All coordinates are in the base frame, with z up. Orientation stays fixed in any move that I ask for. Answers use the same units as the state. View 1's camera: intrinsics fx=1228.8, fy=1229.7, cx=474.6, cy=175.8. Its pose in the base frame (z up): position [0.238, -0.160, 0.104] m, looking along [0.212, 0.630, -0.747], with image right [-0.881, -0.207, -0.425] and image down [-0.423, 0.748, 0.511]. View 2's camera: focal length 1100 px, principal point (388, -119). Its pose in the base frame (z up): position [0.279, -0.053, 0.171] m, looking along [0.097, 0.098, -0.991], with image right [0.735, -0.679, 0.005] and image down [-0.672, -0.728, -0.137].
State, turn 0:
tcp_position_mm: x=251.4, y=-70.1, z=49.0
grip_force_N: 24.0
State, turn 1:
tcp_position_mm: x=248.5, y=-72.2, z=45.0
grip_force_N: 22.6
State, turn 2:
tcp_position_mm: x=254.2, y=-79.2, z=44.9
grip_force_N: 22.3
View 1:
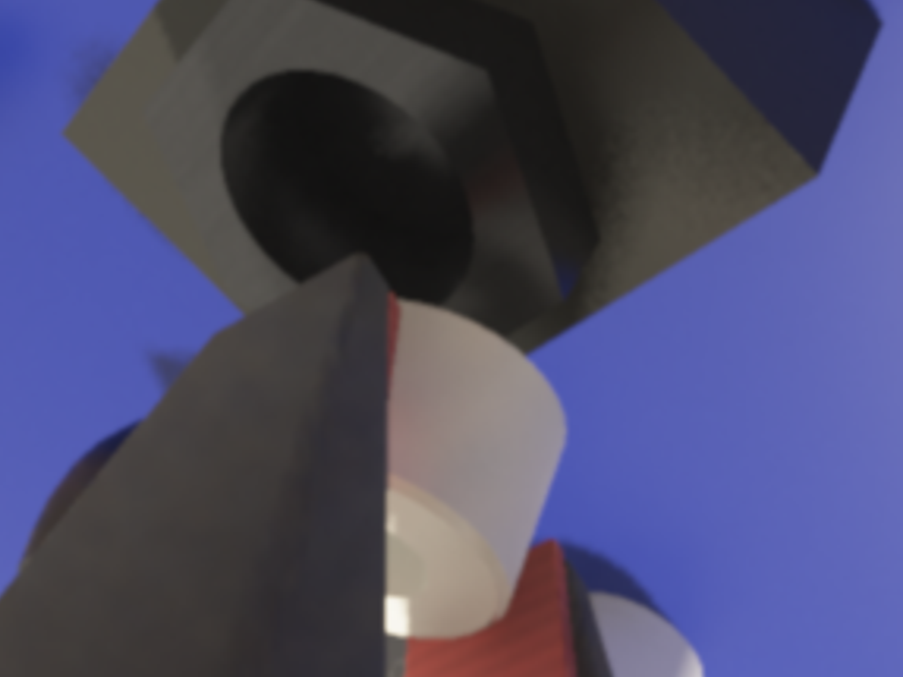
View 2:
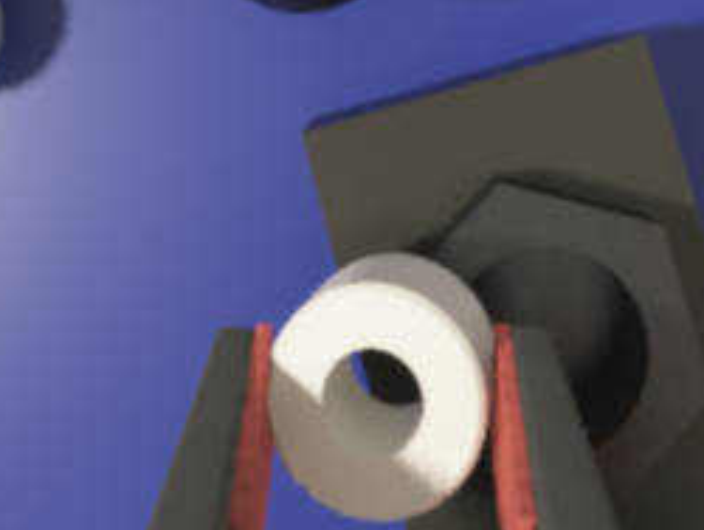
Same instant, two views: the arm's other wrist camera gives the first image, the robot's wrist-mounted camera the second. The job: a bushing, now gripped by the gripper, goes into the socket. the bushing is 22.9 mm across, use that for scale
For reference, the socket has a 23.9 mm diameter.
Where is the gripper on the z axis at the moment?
44.9 mm

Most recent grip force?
22.3 N

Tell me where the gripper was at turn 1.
x=248.5, y=-72.2, z=45.0
